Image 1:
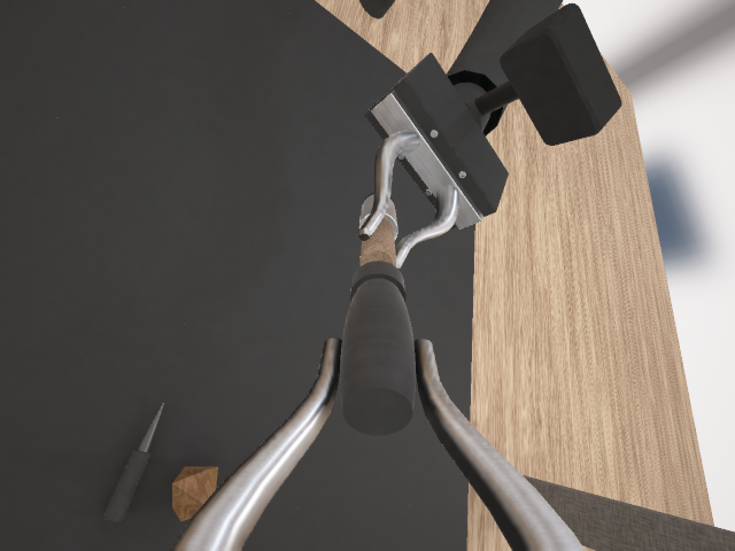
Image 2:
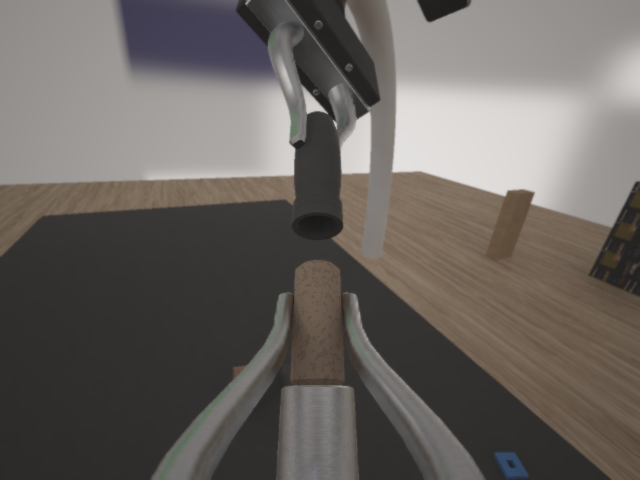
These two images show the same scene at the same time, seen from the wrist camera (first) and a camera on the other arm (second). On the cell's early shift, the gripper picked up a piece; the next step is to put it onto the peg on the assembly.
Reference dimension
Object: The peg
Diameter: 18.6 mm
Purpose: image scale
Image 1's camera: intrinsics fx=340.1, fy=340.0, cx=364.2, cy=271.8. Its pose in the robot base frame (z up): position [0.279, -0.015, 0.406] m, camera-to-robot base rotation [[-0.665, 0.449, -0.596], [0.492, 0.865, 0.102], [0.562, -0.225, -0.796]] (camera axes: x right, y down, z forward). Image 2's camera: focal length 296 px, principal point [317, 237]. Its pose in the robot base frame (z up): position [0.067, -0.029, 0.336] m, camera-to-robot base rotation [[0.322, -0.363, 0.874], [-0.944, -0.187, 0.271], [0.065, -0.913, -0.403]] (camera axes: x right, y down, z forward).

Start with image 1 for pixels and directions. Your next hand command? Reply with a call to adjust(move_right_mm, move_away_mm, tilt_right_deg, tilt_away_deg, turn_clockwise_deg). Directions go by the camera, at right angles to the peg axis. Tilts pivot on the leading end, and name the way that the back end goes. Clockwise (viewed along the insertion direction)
adjust(0.0, 0.0, 0, 0, 0)
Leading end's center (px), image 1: [378, 283]
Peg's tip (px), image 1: [378, 263]
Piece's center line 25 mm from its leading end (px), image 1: [377, 316]
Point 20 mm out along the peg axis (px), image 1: [378, 283]
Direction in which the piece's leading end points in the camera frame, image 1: [0.04, -0.47, 0.88]
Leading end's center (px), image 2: [317, 227]
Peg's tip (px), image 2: [317, 267]
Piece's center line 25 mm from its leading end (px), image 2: [317, 185]
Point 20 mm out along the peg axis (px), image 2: [317, 227]
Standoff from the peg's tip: 20.0 mm
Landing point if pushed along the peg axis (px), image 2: [317, 267]
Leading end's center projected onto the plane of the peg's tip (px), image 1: [378, 263]
